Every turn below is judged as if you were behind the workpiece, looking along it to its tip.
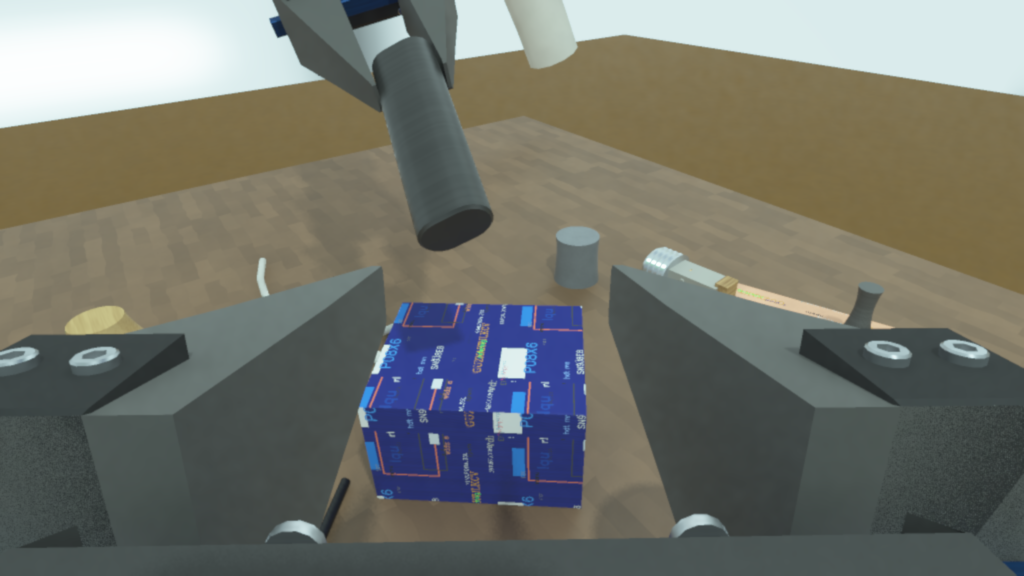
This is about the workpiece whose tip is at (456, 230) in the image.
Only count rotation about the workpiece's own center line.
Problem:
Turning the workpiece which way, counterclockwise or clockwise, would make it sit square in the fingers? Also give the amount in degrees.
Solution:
Counterclockwise, 18 deg
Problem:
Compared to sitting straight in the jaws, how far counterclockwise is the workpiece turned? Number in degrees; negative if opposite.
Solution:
-18
